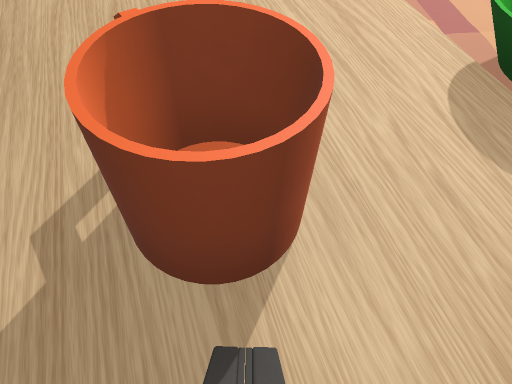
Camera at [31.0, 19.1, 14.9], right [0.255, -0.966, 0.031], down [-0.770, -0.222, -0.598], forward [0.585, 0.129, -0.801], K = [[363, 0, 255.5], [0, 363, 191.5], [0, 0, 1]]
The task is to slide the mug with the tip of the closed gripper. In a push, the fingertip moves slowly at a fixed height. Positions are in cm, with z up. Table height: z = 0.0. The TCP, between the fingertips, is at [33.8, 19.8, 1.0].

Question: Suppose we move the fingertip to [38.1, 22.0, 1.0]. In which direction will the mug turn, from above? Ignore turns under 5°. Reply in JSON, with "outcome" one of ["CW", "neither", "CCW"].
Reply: {"outcome": "neither"}

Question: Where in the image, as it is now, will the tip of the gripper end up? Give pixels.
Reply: [221, 242]

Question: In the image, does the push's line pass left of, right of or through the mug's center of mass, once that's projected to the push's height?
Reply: Through it

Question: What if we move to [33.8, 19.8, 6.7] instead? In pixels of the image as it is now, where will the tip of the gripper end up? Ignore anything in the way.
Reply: [246, 304]

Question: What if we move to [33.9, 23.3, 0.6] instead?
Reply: [155, 333]

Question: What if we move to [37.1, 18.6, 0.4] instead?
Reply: [293, 289]

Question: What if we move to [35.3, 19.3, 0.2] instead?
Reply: [267, 328]
